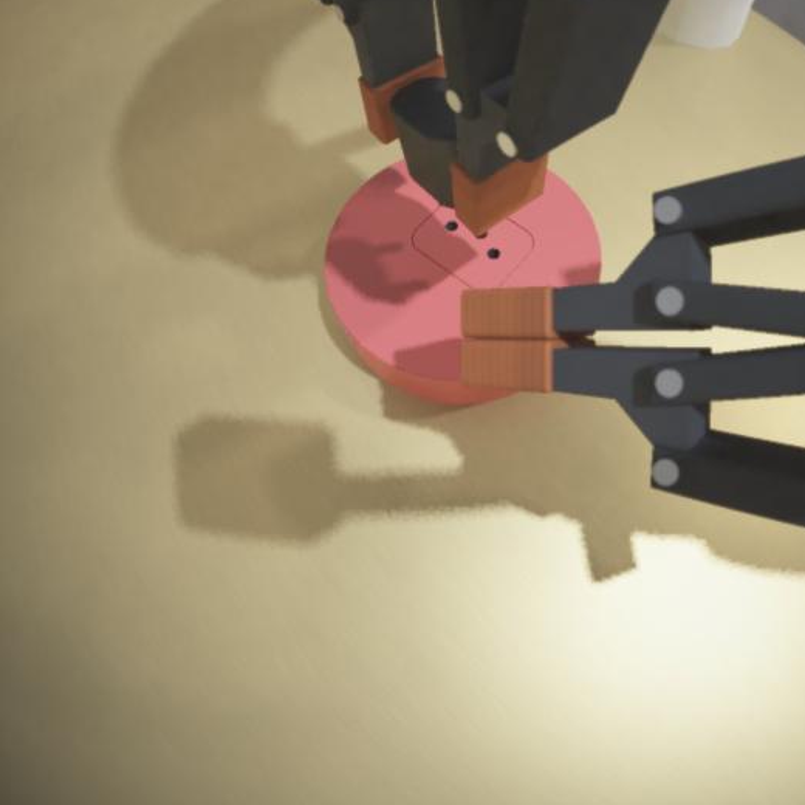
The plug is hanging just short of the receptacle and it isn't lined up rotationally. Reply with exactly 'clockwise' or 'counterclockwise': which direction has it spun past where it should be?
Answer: clockwise
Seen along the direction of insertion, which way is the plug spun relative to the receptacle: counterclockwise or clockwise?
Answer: It's spun clockwise.
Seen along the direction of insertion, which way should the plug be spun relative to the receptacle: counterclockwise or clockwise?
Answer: It should be spun counterclockwise.
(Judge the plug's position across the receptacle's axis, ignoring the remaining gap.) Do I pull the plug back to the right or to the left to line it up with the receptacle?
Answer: right
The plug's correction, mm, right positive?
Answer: 3 mm
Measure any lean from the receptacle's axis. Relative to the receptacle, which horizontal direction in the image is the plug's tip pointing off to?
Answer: Right
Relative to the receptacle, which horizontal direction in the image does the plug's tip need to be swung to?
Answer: Left
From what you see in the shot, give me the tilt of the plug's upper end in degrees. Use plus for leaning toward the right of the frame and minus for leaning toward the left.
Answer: -5°
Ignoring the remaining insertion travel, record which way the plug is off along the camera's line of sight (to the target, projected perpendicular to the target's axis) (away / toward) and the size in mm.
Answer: Toward, 6 mm
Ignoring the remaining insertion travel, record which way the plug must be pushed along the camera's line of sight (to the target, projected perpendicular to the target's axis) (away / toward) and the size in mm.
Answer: Away, 6 mm
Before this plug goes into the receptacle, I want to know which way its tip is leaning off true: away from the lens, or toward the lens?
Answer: Toward the lens
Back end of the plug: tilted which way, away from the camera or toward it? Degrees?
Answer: Away from the camera, 5°
